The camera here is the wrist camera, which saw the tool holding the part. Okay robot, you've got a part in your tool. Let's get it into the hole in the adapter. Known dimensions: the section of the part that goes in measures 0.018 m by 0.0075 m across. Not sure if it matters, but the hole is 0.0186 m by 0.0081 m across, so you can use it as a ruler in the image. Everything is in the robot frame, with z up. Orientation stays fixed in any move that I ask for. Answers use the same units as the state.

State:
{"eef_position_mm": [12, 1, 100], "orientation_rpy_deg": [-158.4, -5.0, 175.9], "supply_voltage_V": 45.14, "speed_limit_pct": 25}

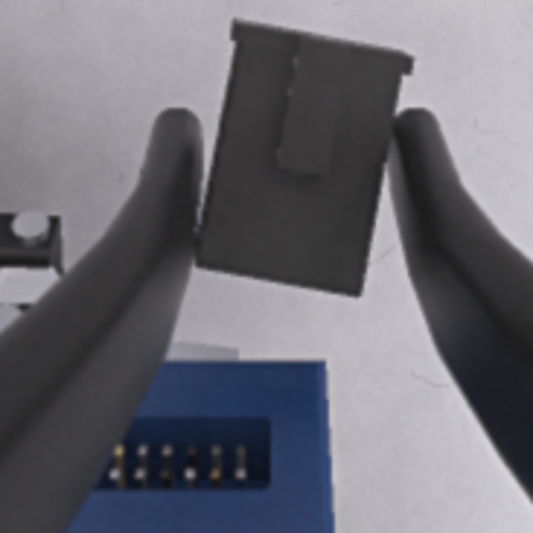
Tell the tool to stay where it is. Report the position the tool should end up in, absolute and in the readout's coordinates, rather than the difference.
[12, 1, 100]
